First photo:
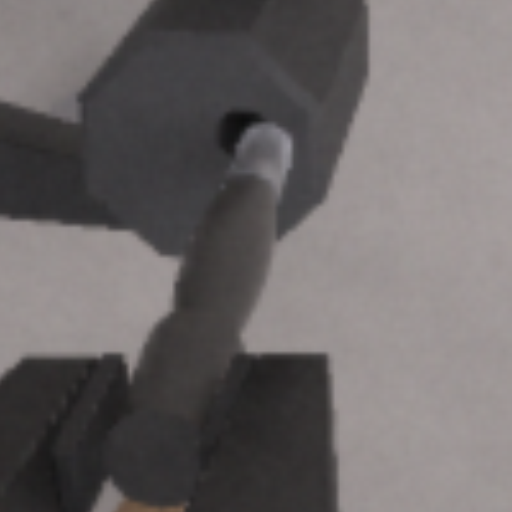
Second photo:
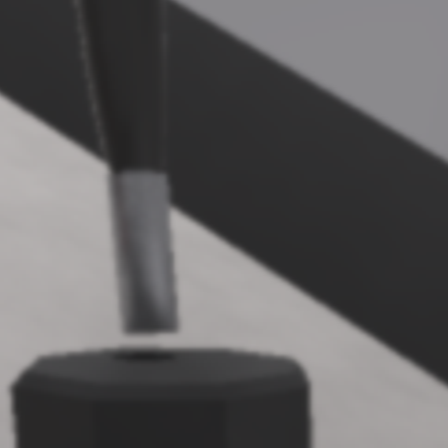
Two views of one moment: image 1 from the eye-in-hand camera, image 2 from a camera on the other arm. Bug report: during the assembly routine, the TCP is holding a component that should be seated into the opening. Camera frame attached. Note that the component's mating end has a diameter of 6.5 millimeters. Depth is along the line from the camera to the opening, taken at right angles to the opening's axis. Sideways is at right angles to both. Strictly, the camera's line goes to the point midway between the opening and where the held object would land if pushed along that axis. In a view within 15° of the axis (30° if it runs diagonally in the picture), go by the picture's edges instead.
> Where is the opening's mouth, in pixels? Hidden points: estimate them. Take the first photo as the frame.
(243, 135)
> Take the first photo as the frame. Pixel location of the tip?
(266, 148)
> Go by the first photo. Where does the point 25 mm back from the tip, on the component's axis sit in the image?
(240, 222)
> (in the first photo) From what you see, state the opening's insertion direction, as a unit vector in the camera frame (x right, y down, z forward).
[0.02, -0.47, 0.88]
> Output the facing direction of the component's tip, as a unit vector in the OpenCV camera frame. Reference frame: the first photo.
[-0.03, -0.43, 0.90]
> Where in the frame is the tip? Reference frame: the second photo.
(150, 332)
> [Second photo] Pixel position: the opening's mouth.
(144, 356)
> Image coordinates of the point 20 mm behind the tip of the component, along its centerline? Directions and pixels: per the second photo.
(133, 145)
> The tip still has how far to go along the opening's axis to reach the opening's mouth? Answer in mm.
2 mm
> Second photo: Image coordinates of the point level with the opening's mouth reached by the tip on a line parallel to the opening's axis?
(151, 352)
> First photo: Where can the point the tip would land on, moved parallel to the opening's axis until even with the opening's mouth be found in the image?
(269, 141)
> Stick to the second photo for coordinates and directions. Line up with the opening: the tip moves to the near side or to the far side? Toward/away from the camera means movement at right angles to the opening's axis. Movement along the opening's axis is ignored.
near side
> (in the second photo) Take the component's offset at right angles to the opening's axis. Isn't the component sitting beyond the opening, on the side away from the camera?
Yes
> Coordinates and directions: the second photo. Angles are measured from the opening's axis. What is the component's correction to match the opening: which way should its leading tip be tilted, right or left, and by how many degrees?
Left, 2 degrees
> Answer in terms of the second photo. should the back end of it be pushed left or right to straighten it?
right
